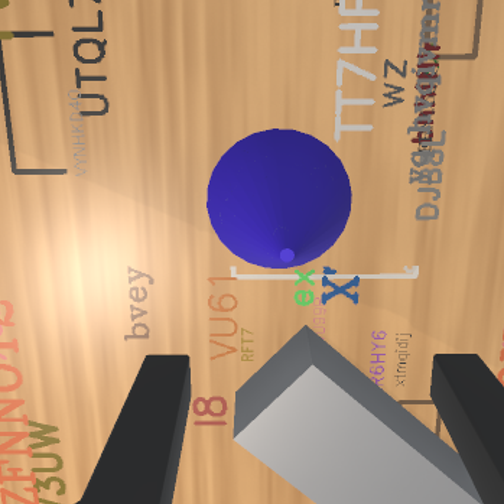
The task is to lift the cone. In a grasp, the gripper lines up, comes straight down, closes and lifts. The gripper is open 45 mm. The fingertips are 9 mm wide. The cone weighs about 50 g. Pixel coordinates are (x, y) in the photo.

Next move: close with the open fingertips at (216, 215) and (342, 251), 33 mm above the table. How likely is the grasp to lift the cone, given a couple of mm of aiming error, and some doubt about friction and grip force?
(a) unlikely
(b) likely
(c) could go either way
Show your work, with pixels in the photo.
Way in: clear.
The fingers overlap it by 28 mm from their tips.
Width at the pads: 28 mm
Once gripped, the pads press on it about 25° from head-on.
Weight: about 50 g
Center of mass: (280, 212), 3 mm horizontally from the middle of where it's gripped
The pads can hold that.
Answer: b
